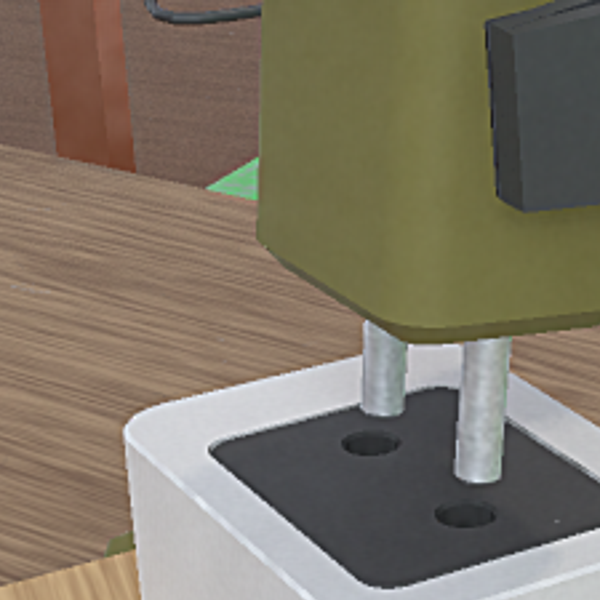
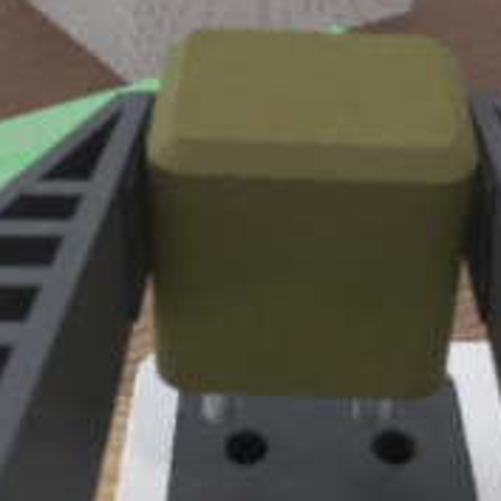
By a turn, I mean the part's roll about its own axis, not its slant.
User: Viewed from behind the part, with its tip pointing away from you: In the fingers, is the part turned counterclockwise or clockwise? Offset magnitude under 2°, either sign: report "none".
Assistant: none

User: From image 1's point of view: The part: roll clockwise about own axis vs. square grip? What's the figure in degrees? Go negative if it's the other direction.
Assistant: 0.2

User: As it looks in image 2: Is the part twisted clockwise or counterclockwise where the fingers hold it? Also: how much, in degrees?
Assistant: clockwise, 0.2°
